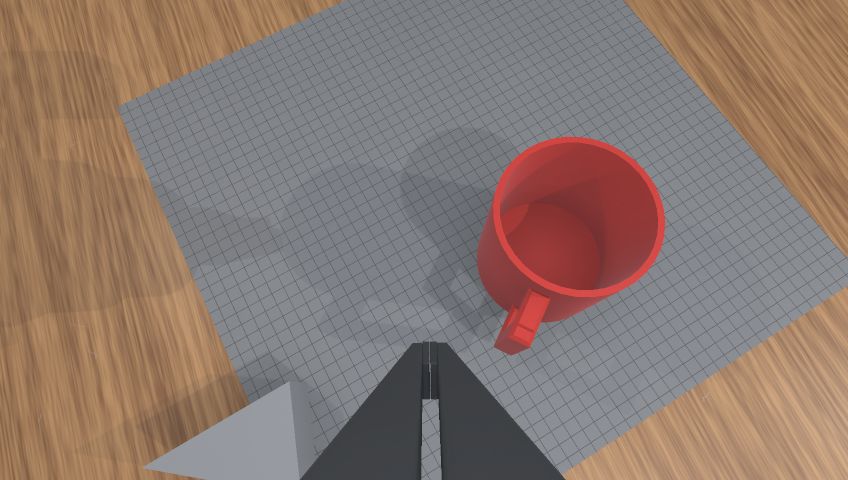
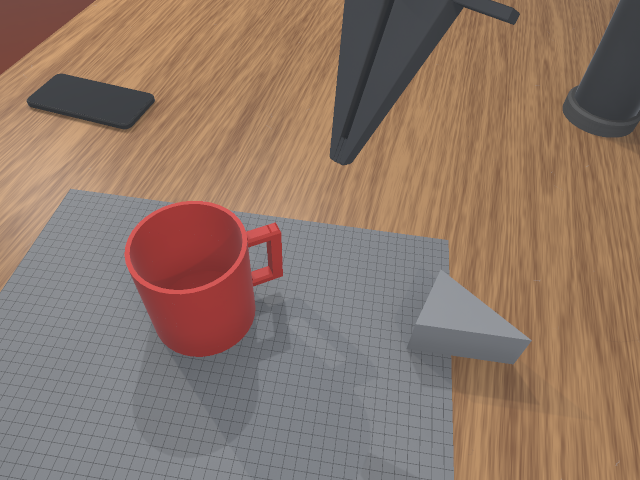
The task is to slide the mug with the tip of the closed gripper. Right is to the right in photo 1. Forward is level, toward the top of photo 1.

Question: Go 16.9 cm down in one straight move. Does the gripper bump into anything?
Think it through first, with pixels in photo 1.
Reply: Path of the gripper's tip: [429, 358] to [430, 374]
Height above the table: 16.5 cm to -0.5 cm
After 16.3 cm, a finger hits the table at [433, 381].
Answer: Yes.
